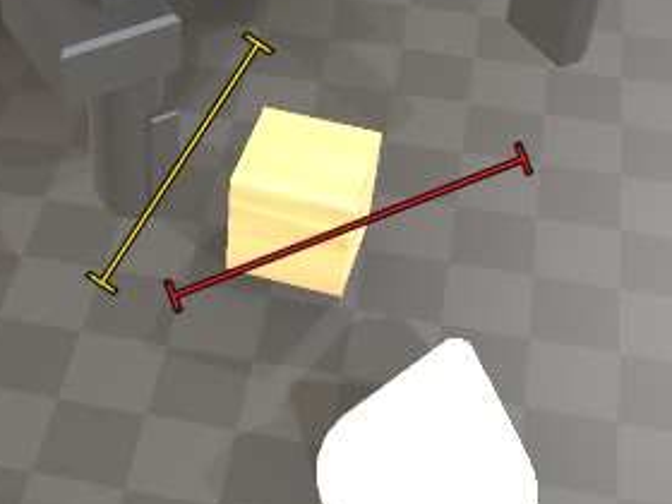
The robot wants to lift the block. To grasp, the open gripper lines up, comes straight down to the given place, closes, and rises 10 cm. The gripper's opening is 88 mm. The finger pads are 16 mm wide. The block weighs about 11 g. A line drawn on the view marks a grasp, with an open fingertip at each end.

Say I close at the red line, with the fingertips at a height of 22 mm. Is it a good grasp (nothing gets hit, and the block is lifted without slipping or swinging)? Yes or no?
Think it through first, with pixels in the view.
Open fingertips: [173, 296] and [523, 158]
Way in: clear.
The fingers overlap it by 5 mm from their tips.
They meet a corner or a slope.
That's too steep for friction to hold.
Answer: No
